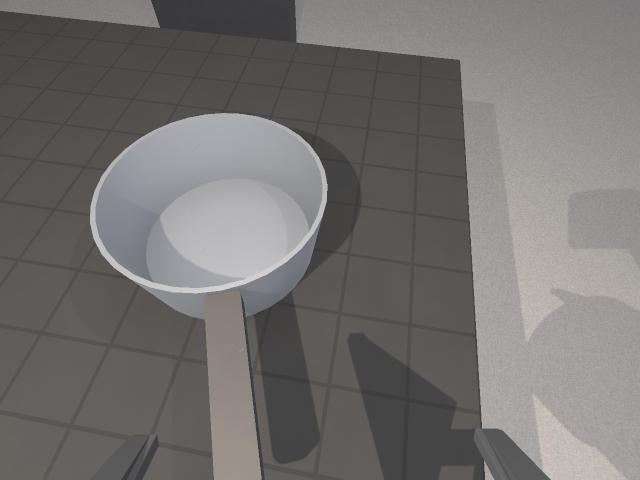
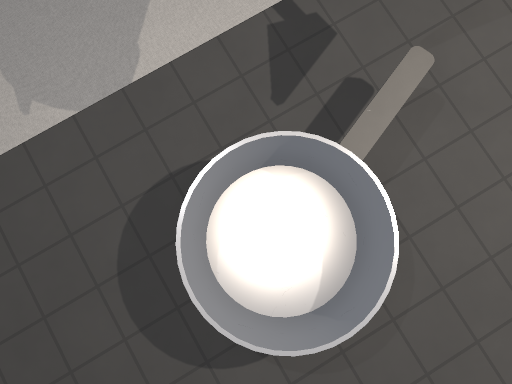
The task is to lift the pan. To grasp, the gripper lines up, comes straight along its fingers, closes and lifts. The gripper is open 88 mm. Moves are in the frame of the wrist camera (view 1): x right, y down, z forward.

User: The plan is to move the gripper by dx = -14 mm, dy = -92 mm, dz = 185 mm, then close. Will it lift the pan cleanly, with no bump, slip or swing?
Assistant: No.
